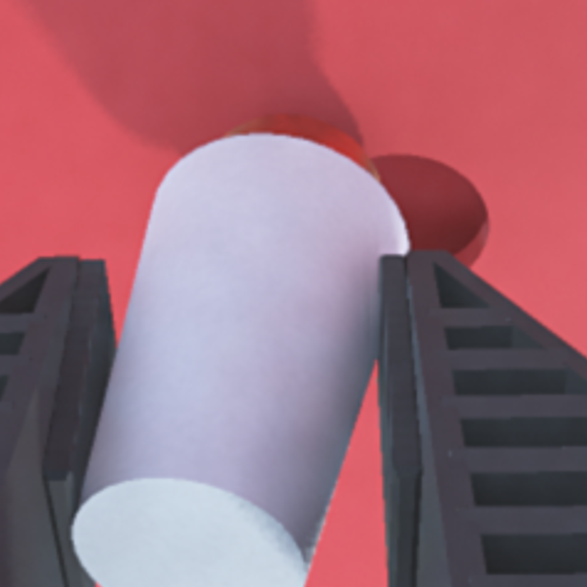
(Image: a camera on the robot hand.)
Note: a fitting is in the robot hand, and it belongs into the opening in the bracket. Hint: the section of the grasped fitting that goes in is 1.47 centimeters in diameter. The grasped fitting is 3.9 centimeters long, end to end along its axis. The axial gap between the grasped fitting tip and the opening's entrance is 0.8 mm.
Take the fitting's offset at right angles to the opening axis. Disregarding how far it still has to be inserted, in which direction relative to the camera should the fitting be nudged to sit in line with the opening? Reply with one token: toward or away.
away

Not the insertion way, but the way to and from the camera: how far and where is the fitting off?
4 mm too close to the camera

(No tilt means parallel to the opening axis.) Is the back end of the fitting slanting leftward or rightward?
It slants leftward.

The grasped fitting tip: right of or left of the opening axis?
left

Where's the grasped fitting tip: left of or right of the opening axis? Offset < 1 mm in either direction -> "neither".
left

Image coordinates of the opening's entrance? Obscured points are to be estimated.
(400, 225)

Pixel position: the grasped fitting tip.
(295, 183)

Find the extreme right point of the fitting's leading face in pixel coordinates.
(378, 196)

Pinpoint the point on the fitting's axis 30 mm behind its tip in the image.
(219, 449)

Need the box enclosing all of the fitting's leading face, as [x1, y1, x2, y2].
[213, 114, 378, 247]

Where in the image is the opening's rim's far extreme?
(391, 291)

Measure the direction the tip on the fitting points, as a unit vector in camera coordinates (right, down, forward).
[0.17, -0.67, 0.72]

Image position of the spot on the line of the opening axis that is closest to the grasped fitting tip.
(400, 231)

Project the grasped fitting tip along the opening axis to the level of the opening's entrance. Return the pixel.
(296, 178)
